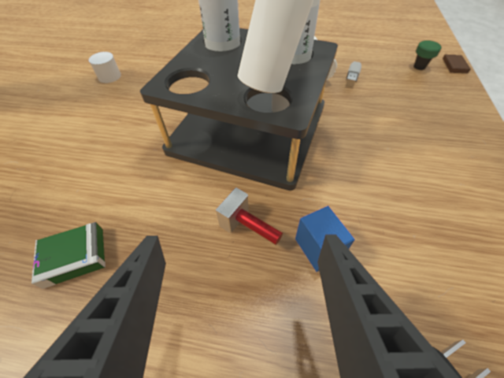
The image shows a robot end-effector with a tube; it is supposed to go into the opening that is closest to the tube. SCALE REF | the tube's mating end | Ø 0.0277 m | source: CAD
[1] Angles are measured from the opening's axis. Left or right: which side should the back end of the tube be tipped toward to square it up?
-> Left
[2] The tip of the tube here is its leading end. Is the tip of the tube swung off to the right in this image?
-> No.
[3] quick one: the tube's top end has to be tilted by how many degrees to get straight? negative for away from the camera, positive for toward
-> +13.1°
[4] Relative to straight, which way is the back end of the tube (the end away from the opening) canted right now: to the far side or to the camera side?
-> Far side
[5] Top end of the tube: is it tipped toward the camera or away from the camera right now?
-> away
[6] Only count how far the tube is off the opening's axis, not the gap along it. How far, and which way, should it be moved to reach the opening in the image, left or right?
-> 5 mm right
